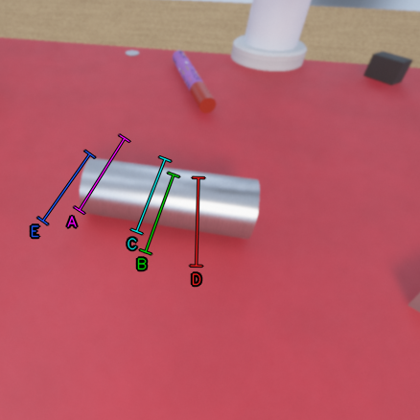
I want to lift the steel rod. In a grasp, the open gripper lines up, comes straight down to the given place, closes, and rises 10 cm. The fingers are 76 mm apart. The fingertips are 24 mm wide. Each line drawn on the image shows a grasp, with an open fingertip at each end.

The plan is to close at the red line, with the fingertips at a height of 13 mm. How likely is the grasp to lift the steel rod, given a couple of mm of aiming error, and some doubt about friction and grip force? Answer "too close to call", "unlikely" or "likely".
likely
